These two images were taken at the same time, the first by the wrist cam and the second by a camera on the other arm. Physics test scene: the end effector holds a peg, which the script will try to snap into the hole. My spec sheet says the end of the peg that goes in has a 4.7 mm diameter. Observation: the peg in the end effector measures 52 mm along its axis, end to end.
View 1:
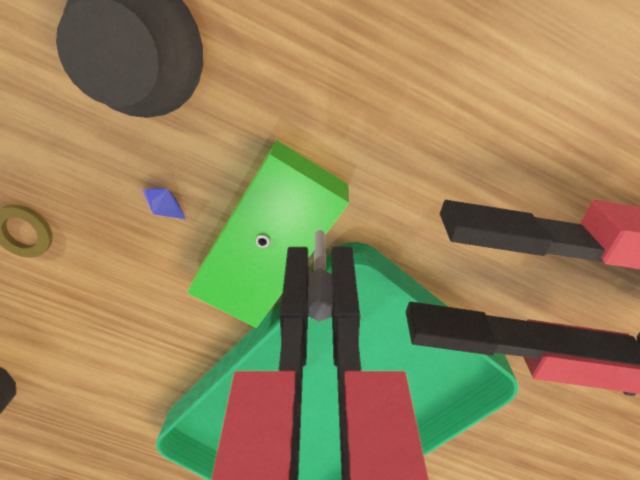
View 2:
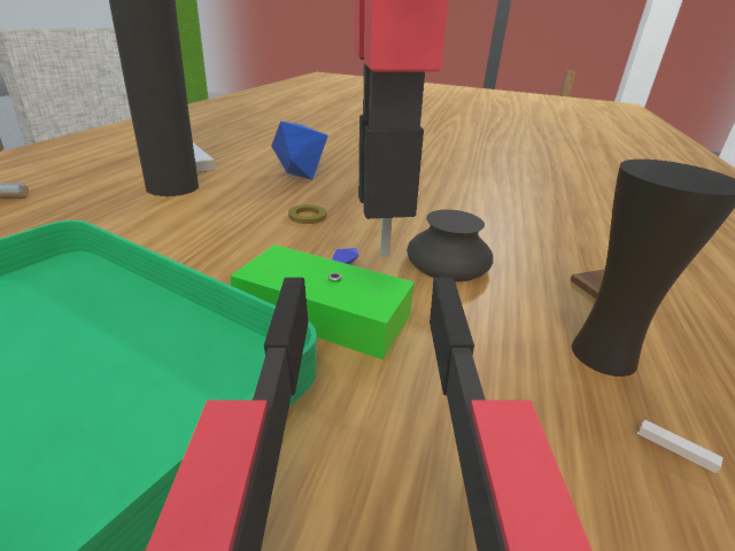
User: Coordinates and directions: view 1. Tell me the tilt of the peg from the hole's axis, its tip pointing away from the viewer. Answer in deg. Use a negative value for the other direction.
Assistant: -2
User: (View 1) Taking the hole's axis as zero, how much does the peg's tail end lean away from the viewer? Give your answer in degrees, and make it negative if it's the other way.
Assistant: 2
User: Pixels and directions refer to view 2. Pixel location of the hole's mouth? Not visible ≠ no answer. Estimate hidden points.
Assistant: [335, 275]
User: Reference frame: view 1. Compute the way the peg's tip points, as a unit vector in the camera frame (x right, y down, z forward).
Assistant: [0.00, -0.52, 0.85]
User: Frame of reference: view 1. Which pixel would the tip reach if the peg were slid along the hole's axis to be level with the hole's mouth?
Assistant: [322, 205]
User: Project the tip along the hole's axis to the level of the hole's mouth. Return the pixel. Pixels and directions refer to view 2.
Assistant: [380, 304]
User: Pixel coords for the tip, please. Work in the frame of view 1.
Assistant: [320, 234]
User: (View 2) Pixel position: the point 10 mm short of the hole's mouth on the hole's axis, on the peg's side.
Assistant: [335, 260]
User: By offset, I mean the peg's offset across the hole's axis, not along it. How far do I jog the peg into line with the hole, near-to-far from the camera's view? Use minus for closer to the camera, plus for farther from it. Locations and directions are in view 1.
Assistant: +27.8 mm
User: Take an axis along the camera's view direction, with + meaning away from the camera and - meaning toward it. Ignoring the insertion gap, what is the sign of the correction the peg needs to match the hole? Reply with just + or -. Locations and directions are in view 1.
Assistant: +
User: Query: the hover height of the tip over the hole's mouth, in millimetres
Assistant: 30.4 mm
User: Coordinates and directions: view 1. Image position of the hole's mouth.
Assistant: [262, 241]
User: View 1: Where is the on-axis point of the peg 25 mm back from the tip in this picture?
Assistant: [320, 267]
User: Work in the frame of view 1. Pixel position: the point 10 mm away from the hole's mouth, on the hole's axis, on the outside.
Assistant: [259, 251]
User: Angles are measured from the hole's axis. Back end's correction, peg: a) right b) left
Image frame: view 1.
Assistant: b
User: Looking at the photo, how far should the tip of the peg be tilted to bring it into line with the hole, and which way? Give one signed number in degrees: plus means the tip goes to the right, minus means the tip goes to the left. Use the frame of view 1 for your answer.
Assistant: 3°
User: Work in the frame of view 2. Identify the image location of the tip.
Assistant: [385, 254]
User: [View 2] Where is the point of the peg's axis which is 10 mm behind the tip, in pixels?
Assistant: [386, 237]
